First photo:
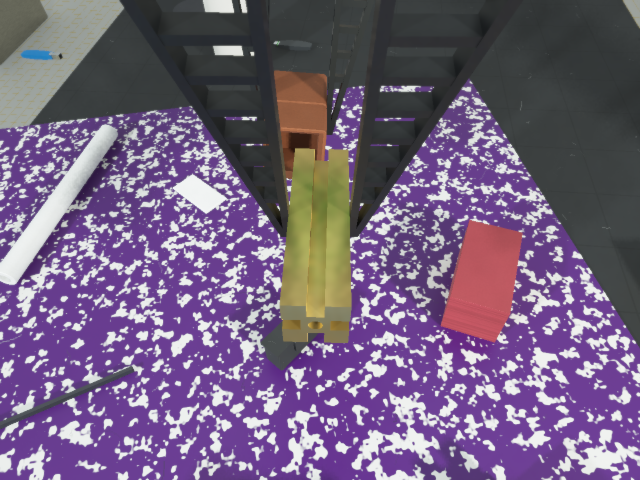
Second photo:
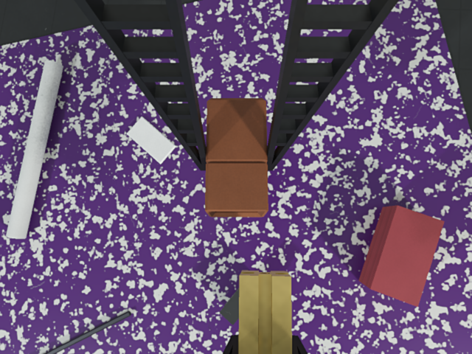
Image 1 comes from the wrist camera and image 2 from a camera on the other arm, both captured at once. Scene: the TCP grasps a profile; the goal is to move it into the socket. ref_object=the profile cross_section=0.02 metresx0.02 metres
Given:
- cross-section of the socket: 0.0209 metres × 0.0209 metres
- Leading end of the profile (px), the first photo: (321, 169)
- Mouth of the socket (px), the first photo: (293, 155)
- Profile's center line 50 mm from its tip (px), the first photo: (317, 271)
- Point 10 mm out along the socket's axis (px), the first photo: (292, 169)
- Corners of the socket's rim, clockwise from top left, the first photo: (270, 133), (318, 137), (315, 175), (270, 172)
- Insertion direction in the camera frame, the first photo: [0.01, -0.72, 0.69]
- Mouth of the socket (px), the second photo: (236, 214)
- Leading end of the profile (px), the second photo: (264, 273)
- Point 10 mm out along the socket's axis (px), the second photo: (236, 235)
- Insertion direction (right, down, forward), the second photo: [0.00, -0.98, 0.21]
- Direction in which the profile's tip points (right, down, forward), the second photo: [0.01, -0.99, 0.16]
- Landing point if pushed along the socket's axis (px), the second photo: (263, 211)
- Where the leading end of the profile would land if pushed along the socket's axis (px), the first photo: (322, 132)
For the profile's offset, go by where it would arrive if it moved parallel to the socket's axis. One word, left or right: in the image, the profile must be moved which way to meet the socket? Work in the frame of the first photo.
left
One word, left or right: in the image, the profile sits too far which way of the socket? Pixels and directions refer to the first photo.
right
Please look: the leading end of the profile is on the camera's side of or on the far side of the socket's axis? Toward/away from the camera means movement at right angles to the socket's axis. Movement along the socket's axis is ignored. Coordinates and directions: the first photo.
Camera's side
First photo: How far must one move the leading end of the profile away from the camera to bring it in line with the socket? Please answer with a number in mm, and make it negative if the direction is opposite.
13
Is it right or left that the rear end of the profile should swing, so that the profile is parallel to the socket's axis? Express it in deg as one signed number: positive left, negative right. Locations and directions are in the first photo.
-1
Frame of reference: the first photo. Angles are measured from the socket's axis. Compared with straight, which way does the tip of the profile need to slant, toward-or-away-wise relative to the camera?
Away from the camera
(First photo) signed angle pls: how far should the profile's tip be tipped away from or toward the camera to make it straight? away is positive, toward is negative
+3°
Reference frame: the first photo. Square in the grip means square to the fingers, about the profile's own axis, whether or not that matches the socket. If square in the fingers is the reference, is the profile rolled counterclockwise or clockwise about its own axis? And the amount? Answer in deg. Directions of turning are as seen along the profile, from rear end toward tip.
0 degrees
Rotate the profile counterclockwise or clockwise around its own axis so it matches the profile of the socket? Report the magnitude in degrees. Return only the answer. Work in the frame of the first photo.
Clockwise, 4 degrees
